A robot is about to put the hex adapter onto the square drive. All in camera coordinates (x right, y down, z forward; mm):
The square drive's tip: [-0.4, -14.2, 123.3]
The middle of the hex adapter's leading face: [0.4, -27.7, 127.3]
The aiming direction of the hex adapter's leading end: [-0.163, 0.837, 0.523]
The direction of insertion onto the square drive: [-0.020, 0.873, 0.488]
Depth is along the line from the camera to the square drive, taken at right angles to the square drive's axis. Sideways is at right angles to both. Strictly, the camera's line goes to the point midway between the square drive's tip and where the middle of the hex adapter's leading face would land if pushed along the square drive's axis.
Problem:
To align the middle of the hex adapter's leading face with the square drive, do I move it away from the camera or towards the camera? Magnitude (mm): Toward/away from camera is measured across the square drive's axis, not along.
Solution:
towards, 10.2 mm
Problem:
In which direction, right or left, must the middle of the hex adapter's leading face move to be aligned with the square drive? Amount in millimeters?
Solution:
left, 0.5 mm
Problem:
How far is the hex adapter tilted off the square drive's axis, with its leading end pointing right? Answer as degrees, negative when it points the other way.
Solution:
-8
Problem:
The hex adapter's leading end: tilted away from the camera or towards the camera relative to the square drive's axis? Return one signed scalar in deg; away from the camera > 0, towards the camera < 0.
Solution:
+3
